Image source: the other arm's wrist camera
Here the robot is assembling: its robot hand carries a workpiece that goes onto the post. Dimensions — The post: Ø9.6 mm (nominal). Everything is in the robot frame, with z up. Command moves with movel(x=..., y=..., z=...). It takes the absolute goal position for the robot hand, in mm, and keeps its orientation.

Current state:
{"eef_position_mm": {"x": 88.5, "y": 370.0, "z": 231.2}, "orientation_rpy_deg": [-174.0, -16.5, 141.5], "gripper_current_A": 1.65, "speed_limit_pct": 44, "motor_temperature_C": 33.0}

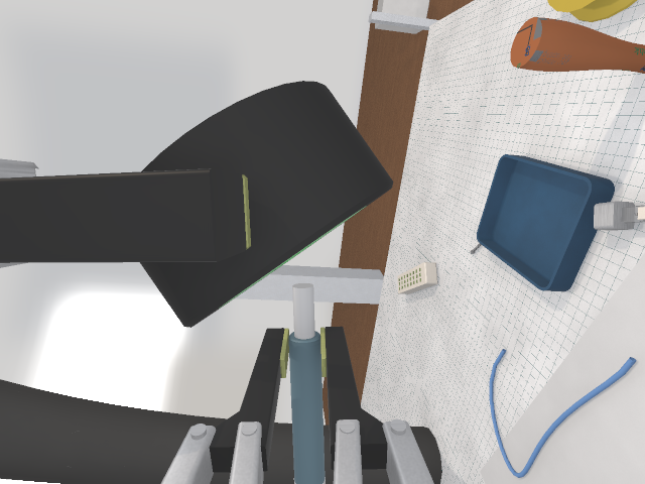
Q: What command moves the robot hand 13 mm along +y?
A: movel(x=88.5, y=383.0, z=231.2)
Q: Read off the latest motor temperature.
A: 33.0 C
